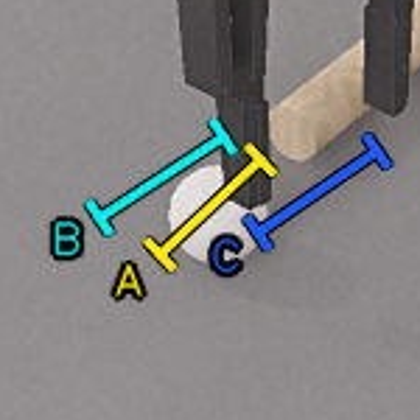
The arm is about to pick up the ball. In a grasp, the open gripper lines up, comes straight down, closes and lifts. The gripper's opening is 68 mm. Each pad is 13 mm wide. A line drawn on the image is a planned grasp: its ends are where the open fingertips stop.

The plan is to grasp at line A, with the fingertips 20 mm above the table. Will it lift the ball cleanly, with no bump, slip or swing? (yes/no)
yes
